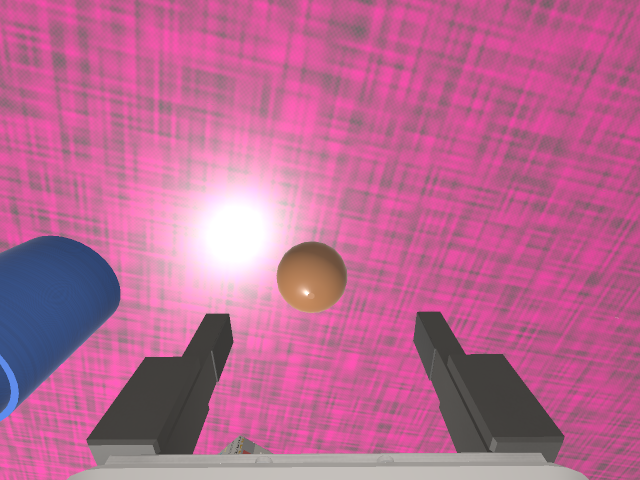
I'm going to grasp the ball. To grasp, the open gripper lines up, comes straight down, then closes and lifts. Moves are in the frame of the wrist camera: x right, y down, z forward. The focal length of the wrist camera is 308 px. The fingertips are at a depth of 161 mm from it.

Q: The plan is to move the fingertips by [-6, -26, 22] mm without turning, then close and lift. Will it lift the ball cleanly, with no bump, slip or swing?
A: Yes.

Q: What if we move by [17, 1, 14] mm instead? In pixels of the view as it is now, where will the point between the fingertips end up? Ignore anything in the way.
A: [353, 321]

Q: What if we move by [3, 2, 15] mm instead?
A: [327, 322]

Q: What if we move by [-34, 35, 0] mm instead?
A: [259, 393]

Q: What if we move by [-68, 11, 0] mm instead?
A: [192, 349]

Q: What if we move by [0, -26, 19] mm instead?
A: [322, 274]

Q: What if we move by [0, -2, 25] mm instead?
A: [322, 311]

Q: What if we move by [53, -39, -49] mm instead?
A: [469, 257]
